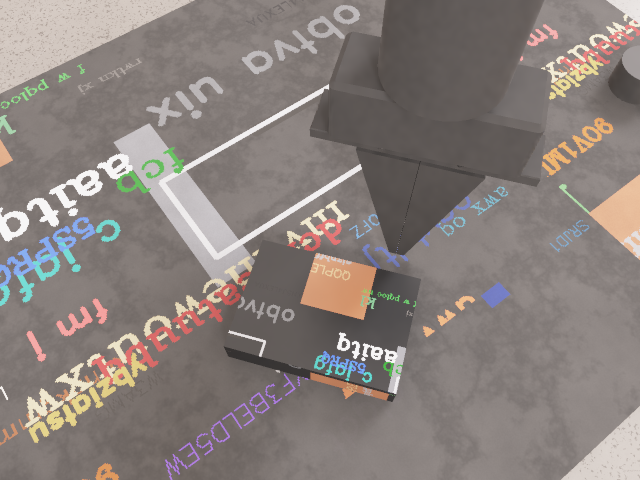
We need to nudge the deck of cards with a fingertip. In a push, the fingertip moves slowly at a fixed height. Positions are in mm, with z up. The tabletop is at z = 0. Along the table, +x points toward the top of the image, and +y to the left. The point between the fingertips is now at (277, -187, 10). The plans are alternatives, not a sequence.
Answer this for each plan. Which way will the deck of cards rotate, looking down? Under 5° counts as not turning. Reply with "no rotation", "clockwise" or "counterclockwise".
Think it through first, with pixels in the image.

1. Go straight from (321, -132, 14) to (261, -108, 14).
Center of mass: (325, 317)
Path: (305, 183) to (263, 271)
Looking along the push, its line passes 43 mm right of the center of mass.
Pushing on the right turns it counterclockwise.
Answer: counterclockwise

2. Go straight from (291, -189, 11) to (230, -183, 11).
Center of mass: (325, 317)
Path: (398, 228) to (395, 324)
Looking along the push, its line passes 40 mm left of the center of mass.
Pushing on the left turns it clockwise.
Answer: clockwise

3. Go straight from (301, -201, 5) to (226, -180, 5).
Center of mass: (325, 317)
Path: (416, 218) to (389, 335)
Looking along the push, its line passes 37 mm left of the center of mass.
Pushing on the left turns it clockwise.
Answer: clockwise

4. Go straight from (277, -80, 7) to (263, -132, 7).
Center of mass: (325, 317)
Path: (218, 252) to (304, 274)
Looking along the push, its line passes 24 mm left of the center of mass.
Pushing on the left turns it clockwise.
Answer: clockwise

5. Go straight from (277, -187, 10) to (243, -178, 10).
Center of mass: (325, 317)
Path: (397, 249) to (383, 304)
Looking along the push, its line passes 30 mm left of the center of mass.
Pushing on the left turns it clockwise.
Answer: clockwise
